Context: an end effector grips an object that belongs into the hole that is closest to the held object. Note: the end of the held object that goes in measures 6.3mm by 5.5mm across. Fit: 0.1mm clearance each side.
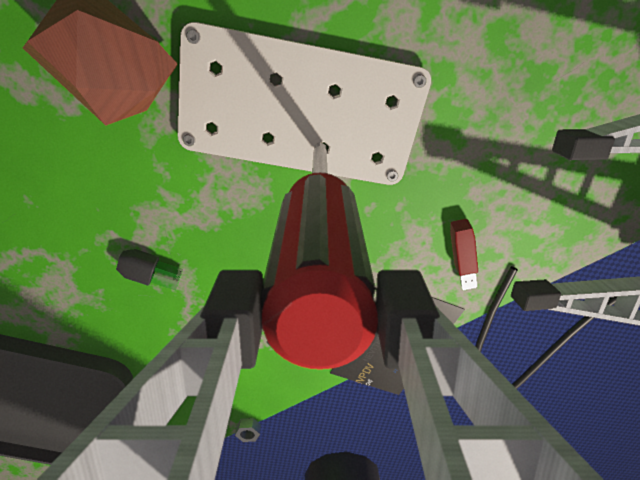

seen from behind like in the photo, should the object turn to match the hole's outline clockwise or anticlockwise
clockwise

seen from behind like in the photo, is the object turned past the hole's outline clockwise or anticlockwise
anticlockwise

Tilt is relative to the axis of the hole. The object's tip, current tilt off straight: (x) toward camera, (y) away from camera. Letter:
y

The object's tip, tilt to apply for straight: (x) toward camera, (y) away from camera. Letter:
x

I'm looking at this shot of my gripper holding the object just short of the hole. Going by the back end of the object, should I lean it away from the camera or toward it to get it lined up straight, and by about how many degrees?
Away from the camera, 9°

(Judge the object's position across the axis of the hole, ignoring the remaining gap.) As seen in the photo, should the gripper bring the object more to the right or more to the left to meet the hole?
It should bring it more to the right.

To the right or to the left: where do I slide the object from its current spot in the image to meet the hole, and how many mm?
To the right, 2 mm

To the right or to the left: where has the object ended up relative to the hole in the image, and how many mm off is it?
To the left, 2 mm

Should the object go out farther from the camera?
Yes

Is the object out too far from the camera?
No

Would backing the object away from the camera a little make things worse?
No
